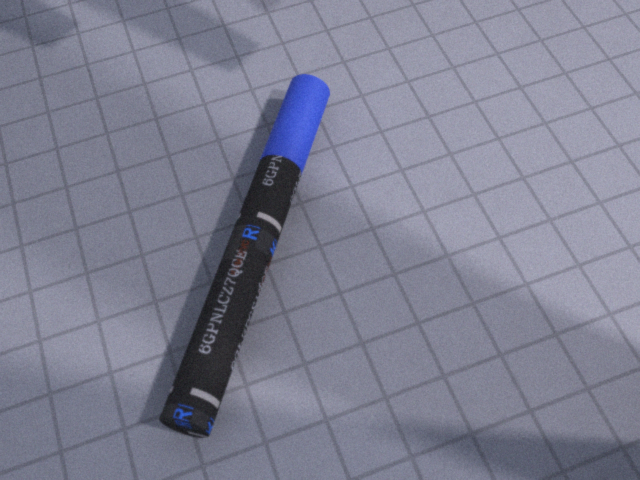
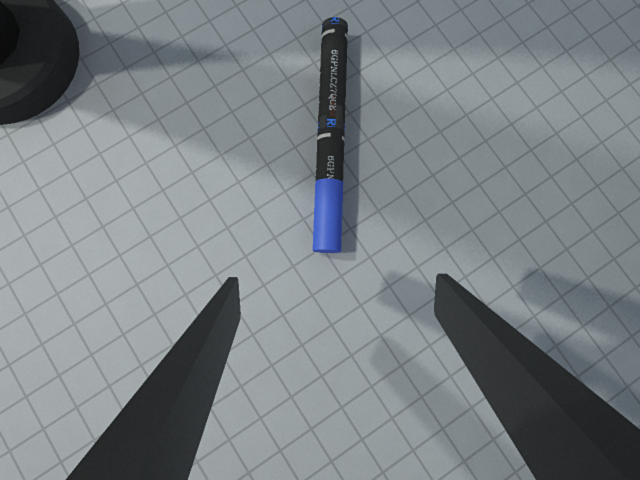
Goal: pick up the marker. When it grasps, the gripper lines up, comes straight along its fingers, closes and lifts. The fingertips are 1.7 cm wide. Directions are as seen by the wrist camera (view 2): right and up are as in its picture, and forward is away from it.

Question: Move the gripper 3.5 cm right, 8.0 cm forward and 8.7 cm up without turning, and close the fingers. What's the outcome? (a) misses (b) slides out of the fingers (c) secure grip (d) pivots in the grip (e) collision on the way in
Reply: e

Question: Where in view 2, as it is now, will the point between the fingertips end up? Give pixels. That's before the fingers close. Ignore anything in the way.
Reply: [391, 126]

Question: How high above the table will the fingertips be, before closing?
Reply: 1.2 cm

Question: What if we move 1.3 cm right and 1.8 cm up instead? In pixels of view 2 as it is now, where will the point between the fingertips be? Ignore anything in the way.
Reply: [371, 247]

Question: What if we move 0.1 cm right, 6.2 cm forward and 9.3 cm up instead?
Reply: [334, 105]
